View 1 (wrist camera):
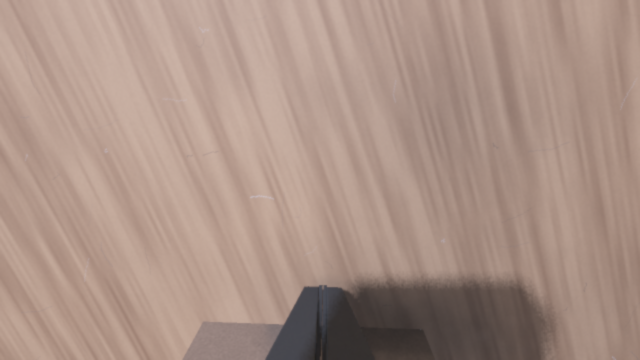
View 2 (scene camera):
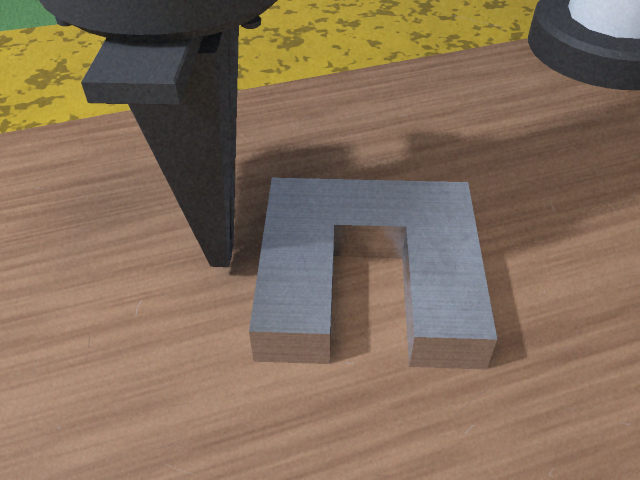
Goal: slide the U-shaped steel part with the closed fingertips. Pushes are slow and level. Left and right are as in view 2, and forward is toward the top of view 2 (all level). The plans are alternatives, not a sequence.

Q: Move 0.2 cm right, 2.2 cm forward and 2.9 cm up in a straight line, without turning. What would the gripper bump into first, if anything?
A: Nothing

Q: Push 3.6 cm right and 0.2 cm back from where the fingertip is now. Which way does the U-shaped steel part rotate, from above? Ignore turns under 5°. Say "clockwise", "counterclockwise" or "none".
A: none
